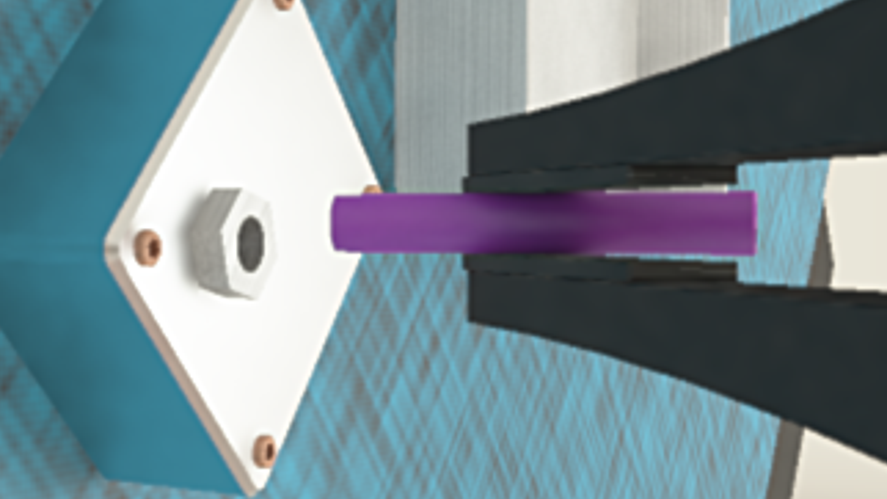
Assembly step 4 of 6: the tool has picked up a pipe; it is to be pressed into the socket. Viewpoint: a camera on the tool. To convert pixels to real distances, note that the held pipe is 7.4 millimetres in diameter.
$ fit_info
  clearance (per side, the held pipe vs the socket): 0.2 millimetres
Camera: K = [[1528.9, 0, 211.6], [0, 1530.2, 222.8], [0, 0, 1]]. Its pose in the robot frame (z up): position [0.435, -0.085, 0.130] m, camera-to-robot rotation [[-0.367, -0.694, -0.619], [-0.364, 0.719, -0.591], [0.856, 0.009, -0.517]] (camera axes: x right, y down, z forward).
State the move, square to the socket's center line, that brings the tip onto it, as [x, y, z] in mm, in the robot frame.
[-4.8, -0.6, 0.0]
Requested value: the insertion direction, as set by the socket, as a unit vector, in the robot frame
[0.00, 0.00, -1.00]
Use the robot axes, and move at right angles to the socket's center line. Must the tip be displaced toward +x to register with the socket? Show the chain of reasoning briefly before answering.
Move toward the bottom of the picture ≈ 2.9 mm, along [-0.69, 0.73, 0.00]
Move further from the camera ≈ 3.8 mm, along [-0.73, -0.69, 0.00]
x: 2.9 × -0.69 + 3.8 × -0.73 = -4.8 mm
Answer: No
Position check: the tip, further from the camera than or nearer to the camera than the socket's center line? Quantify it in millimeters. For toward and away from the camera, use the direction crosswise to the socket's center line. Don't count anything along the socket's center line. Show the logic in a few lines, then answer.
Tip at (337, 223), socket at (250, 244)
Gap along the axis ≈ 14.6 mm
Pushed straight in, it lands at (236, 222)
Its miss has a component of 14.6 px nearer to the camera
Scale that way ≈ 3.81 px/mm
Offset = 14.6 / 3.81 = 3.8 mm
Answer: Nearer, 3.8 mm
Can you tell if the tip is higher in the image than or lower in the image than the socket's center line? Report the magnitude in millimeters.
Higher, 2.9 mm
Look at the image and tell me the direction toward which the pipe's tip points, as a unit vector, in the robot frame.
[0.11, 0.12, -0.99]
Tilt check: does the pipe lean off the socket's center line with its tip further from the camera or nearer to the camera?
Nearer
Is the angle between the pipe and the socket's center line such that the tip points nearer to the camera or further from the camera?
Nearer
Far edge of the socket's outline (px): (265, 244)
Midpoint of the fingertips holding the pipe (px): (506, 223)
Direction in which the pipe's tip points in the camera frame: [-0.93, 0.00, 0.37]
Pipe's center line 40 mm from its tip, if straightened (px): (659, 226)
